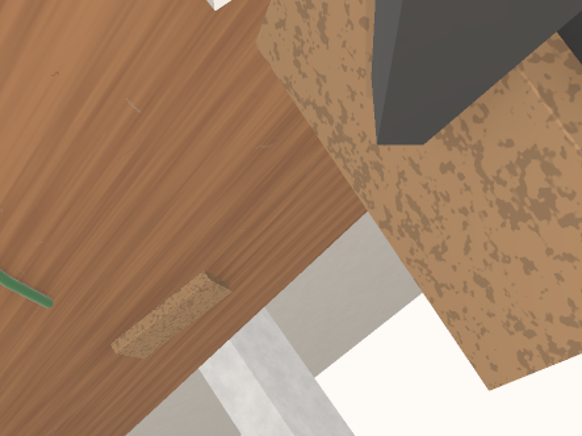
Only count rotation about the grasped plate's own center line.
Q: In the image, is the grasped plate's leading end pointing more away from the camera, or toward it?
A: Away

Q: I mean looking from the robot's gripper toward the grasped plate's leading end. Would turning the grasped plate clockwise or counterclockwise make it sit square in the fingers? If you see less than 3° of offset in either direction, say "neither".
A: Clockwise
